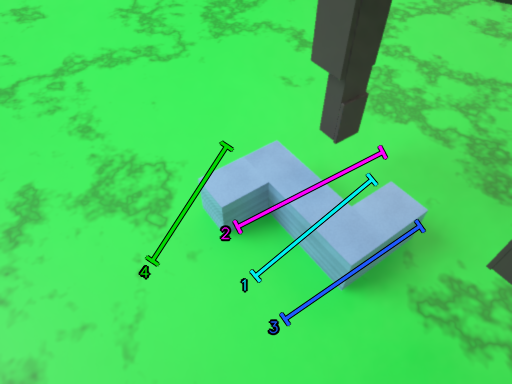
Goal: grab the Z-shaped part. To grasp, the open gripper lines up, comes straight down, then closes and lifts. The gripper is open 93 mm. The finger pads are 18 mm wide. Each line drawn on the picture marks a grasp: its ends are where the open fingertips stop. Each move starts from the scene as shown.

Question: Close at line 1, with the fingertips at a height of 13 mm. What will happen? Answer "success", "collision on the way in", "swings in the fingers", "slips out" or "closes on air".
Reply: success

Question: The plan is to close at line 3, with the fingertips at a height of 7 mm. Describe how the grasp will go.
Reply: It's held firmly, and lifts cleanly.
